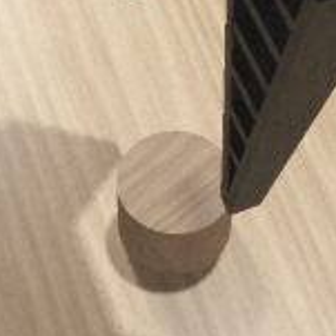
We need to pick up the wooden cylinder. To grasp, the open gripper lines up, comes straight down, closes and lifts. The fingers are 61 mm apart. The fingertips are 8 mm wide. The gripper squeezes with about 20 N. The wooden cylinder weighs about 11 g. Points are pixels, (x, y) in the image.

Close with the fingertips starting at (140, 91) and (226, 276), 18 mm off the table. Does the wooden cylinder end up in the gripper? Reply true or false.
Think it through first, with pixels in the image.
Way in: clear.
The fingers overlap it by 6 mm from their tips.
Width at the pads: 30 mm
Once gripped, the pads press on it head-on.
Weight: about 11 g
Center of mass: (175, 203), 3 mm horizontally from the middle of where it's gripped
The pads can hold that.
Answer: true
